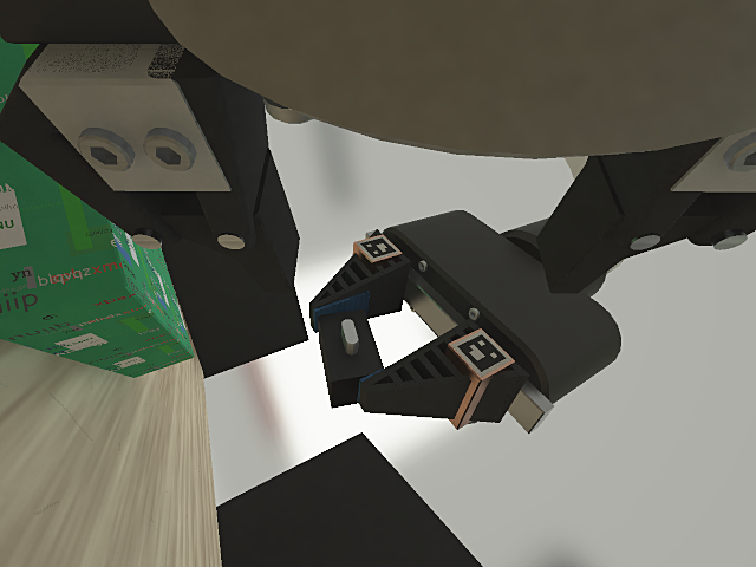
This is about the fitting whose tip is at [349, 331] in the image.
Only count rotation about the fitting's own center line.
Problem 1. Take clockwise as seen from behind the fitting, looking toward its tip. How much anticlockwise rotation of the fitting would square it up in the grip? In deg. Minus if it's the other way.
-17.0
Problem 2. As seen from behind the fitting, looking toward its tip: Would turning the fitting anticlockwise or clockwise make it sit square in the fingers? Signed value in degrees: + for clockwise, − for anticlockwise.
+17.0
